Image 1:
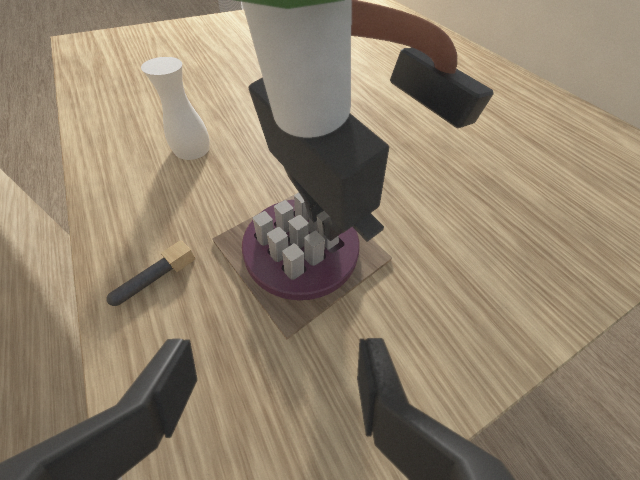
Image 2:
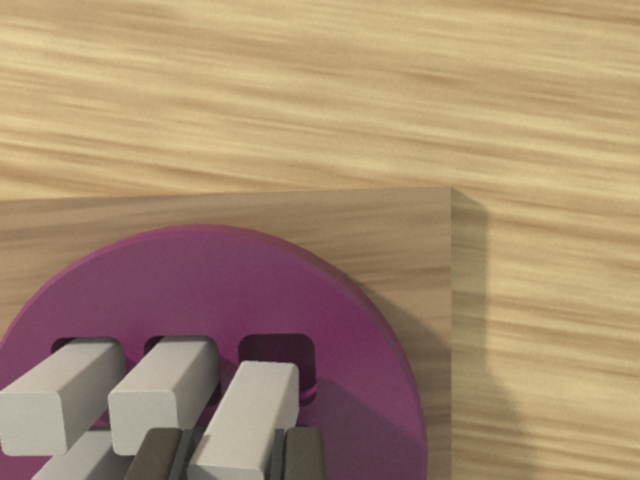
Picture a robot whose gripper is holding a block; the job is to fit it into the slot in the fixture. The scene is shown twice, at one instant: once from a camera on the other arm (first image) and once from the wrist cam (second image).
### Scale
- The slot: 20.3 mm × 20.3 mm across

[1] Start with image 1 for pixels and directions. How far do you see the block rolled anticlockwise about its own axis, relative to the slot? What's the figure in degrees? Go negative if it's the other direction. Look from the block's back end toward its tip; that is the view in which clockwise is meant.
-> -3

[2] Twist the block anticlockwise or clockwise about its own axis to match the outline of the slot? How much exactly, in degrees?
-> 3° anticlockwise

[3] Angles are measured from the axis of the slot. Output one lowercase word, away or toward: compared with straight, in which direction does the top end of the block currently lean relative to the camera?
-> toward

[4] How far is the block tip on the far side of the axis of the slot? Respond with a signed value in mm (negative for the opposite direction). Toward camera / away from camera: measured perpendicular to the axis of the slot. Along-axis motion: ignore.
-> -1.3

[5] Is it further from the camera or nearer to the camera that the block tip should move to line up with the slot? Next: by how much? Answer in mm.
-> 1.3 mm further

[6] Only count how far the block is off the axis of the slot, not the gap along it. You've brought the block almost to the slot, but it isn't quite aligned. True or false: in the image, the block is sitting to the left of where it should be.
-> True
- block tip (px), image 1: (329, 241)
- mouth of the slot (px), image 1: (332, 242)
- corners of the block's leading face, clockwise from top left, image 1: (319, 240), (330, 233), (339, 242), (328, 250)
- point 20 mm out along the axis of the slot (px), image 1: (334, 231)
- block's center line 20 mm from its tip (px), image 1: (328, 230)
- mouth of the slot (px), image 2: (277, 370)
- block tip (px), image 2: (269, 388)
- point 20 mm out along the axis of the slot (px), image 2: (266, 404)
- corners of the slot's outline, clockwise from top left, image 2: (236, 334), (314, 332), (317, 406), (241, 407)
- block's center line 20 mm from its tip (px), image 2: (252, 433)
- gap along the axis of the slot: 3.4 mm
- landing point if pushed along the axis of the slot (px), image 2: (271, 382)
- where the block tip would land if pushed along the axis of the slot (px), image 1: (329, 243)
